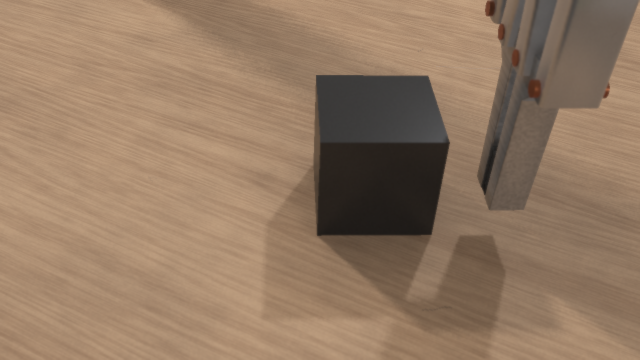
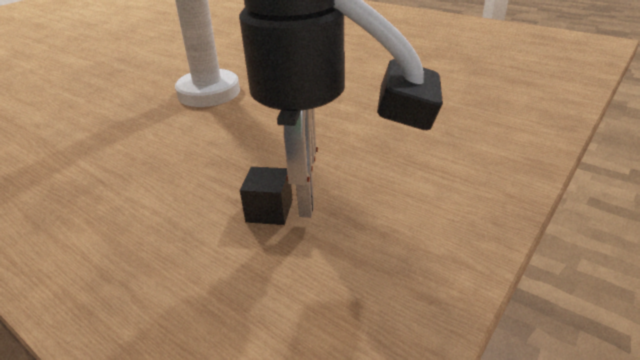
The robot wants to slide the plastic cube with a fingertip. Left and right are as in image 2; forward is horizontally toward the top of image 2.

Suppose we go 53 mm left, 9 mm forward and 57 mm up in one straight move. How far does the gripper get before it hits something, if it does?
About 22 mm
